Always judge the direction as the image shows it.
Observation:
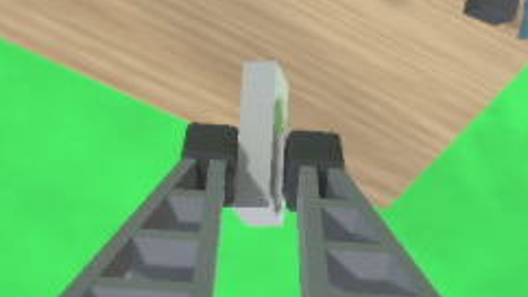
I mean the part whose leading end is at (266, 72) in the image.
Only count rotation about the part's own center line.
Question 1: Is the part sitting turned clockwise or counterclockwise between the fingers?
counterclockwise
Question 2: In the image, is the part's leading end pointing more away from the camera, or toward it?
away
